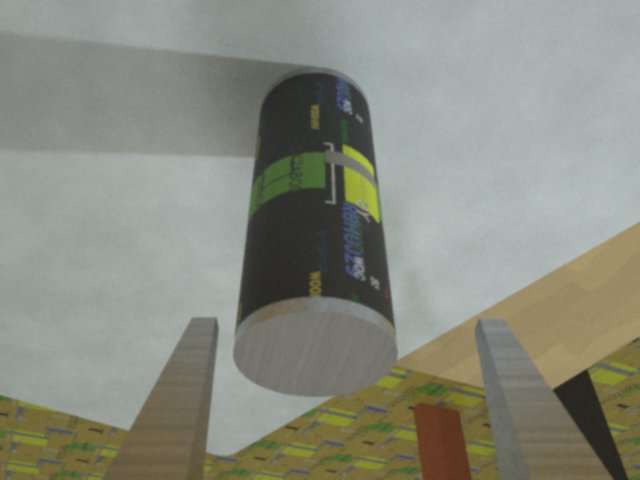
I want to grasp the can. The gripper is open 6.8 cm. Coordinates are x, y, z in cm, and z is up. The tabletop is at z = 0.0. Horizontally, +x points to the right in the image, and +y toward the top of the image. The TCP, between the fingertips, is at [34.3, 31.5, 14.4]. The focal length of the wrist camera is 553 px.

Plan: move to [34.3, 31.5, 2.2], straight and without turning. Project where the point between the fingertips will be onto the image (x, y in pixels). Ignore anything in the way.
[335, 73]

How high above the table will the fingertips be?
2.2 cm

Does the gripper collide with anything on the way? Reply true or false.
true
